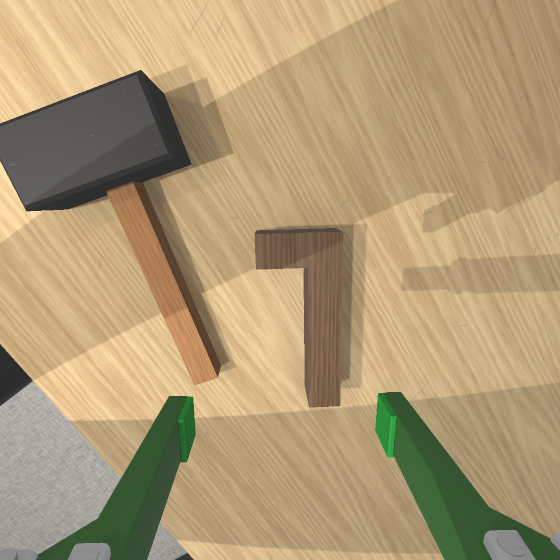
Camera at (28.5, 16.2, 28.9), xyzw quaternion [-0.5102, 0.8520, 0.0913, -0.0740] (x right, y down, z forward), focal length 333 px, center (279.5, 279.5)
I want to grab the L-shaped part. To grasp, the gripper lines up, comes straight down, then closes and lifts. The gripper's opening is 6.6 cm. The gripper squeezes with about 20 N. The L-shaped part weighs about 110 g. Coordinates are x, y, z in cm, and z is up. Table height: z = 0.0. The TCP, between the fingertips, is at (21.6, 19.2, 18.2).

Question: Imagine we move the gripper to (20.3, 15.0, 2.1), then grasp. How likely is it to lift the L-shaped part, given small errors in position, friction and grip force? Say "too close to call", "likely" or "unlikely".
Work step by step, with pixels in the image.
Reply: Open fingertips: (288, 283) and (367, 282)
Their height above the table: 2.1 cm
Way in: clear.
The fingers overlap it by 1.3 cm from their tips.
Width at the pads: 2.7 cm
Once gripped, the pads press on it head-on.
Weight: about 110 g
Center of mass: (313, 303), 2.0 cm horizontally from the middle of where it's gripped
The pads can hold that.
Answer: likely

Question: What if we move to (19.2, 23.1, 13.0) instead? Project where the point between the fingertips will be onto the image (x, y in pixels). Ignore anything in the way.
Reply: (238, 419)

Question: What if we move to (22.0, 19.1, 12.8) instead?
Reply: (279, 342)

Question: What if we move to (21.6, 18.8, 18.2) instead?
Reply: (295, 408)

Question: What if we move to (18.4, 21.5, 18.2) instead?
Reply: (272, 502)

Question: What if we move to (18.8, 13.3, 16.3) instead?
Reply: (437, 376)

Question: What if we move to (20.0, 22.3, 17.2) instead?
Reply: (238, 460)

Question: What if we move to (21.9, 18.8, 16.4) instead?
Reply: (289, 377)

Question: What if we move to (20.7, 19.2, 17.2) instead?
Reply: (295, 415)
